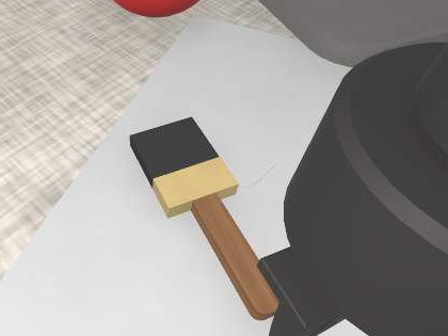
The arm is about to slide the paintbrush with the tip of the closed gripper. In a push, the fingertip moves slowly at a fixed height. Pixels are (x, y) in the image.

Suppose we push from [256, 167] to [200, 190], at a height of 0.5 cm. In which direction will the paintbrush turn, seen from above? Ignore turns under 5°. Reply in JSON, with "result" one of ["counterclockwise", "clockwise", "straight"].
{"result": "straight"}
